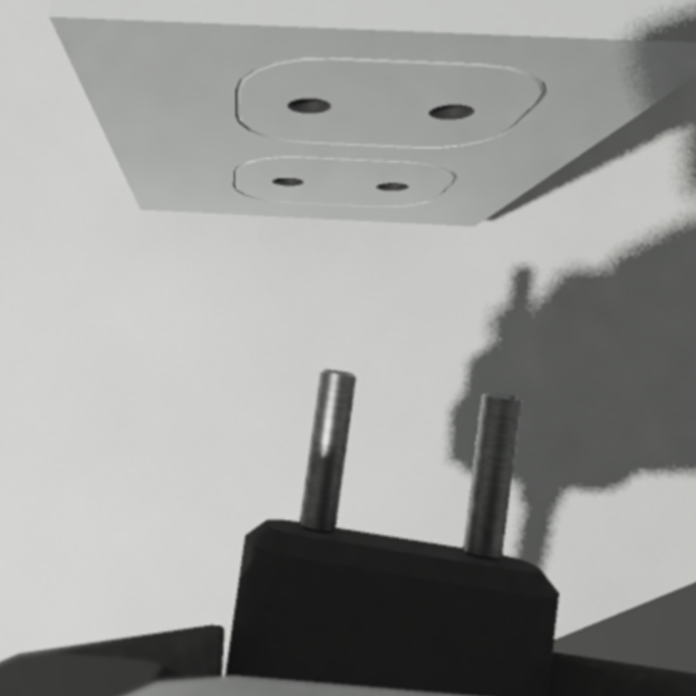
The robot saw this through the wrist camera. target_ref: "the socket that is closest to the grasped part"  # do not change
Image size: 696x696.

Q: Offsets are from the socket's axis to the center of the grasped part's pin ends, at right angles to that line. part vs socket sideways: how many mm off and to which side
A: 6.3 mm, right

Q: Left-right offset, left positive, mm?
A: -6.3 mm

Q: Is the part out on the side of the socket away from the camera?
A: No

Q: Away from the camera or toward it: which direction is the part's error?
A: Toward the camera.

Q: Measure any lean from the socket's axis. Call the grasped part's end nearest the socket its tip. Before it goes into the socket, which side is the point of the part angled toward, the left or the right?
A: It's angled toward the right.
